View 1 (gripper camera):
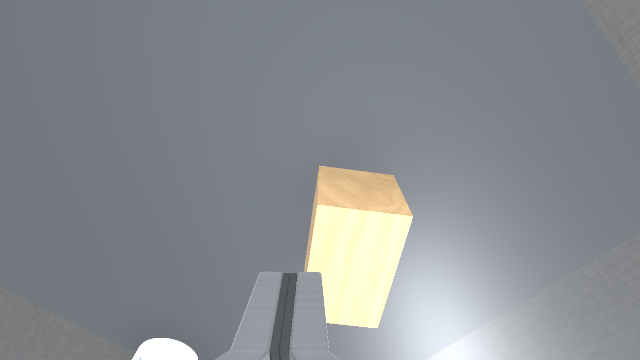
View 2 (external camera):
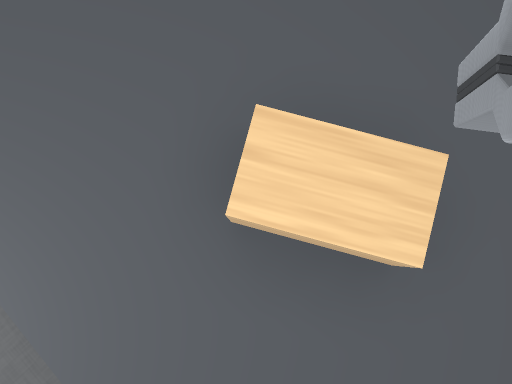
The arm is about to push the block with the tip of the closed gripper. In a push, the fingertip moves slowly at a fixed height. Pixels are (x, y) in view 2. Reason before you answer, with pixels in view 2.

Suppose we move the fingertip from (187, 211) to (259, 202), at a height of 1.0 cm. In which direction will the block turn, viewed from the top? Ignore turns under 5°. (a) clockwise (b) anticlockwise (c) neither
Center of mass: (329, 191)
The line of the push goes through the center of mass.
That leaves almost no lever to turn it.
Answer: c
